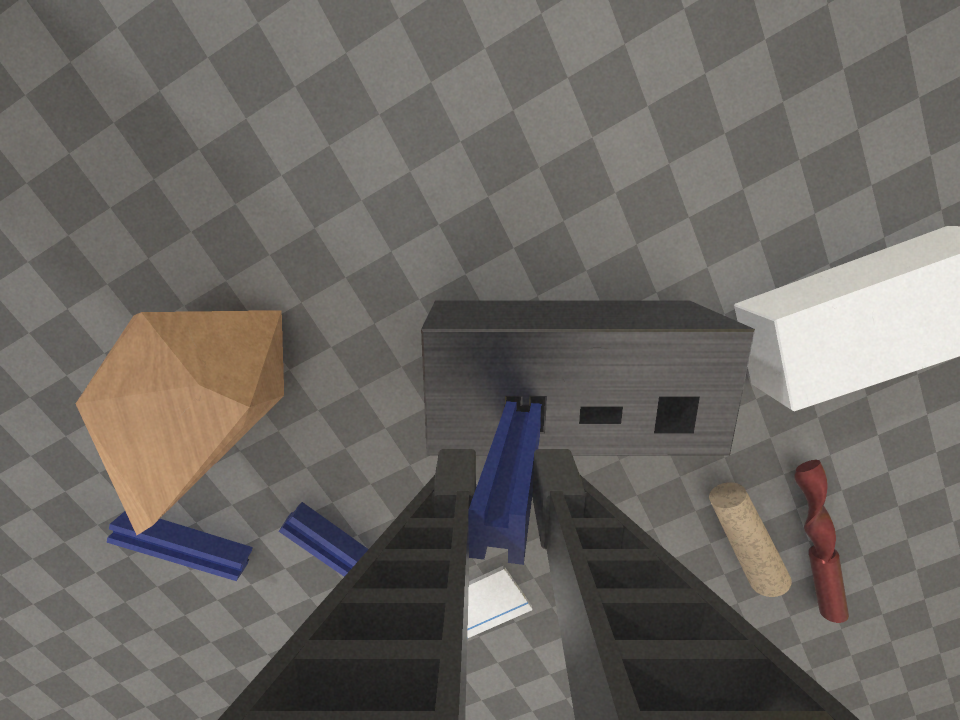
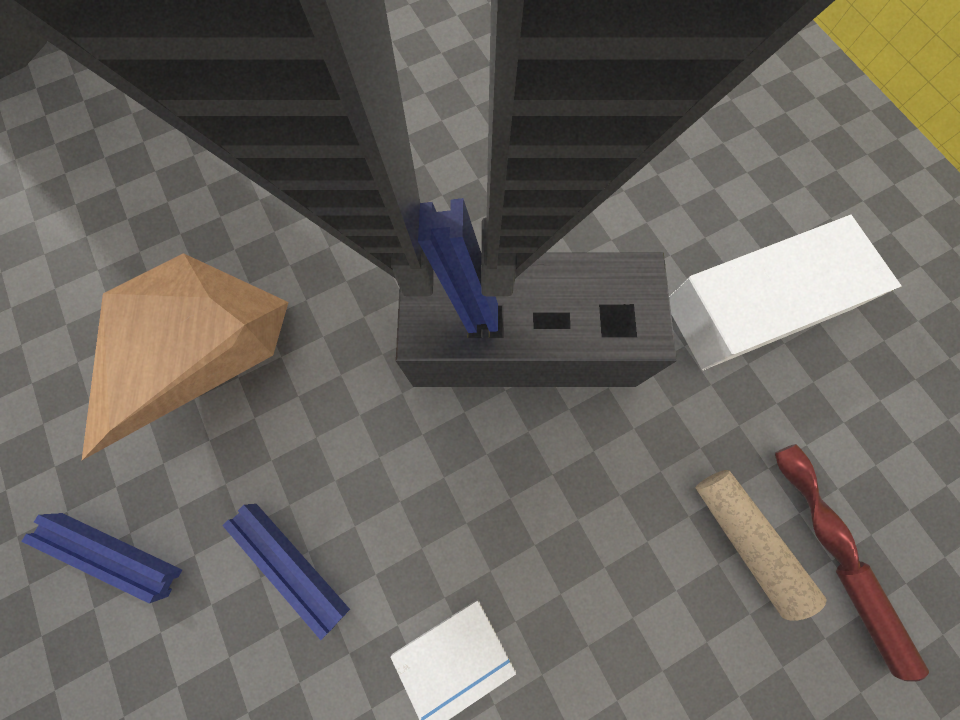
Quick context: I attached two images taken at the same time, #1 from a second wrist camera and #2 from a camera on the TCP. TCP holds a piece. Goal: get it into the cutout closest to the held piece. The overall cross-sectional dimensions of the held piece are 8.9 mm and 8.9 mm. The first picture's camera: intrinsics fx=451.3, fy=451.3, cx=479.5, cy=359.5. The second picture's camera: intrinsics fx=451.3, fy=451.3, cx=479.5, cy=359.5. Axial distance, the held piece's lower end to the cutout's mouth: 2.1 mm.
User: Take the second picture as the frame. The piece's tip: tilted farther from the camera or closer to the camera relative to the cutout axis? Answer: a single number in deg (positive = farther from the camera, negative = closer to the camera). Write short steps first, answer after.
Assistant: Tip at (483, 318)
30 mm back along its center line: (461, 266)
If it were straight, that would be at (484, 271)
The difference has a component of 5.7 px farther from the camera
At about 3.92 px/mm, that's 5.7 / 3.92 = 1.5 mm
Its back end leans asin(1.5 / 30) = 3° that way, so its tip points closer to the camera
Answer: -3
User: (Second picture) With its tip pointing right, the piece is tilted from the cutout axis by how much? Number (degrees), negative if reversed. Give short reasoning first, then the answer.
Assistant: Tip at (483, 318)
30 mm back along its center line: (461, 266)
If it were straight, that would be at (484, 271)
The difference has a component of 23.3 px left
At about 4.31 px/mm, that's 23.3 / 4.31 = 5.4 mm
Its back end leans asin(5.4 / 30) = 10° that way, so its tip points right
Answer: 10
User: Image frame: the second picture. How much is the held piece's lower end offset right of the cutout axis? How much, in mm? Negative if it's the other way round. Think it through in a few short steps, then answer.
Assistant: Tip at (483, 318), cutout at (485, 320)
Gap along the axis ≈ 2.1 mm
Pushed straight in, it lands at (483, 320)
Its miss has a component of 2.4 px left
Scale that way ≈ 3.34 px/mm
Offset = 2.4 / 3.34 = 0.7 mm
Answer: -0.7
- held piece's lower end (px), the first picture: (523, 418)
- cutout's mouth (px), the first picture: (525, 415)
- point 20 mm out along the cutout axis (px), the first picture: (533, 454)
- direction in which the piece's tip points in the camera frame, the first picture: [0.18, -0.26, 0.95]
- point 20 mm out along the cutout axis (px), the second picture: (486, 293)
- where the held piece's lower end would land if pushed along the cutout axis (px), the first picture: (522, 415)
